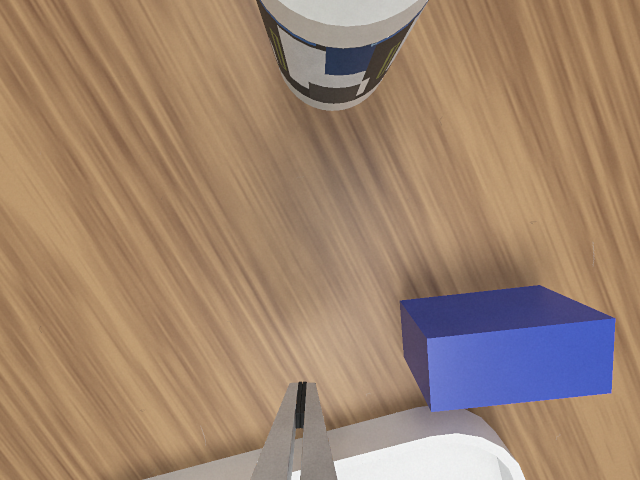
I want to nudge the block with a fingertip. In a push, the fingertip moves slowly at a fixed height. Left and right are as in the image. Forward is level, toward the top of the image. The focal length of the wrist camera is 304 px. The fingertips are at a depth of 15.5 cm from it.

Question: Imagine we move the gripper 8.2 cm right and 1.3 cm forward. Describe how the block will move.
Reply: It slides along with almost no turn.

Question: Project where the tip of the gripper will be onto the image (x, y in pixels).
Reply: (464, 364)
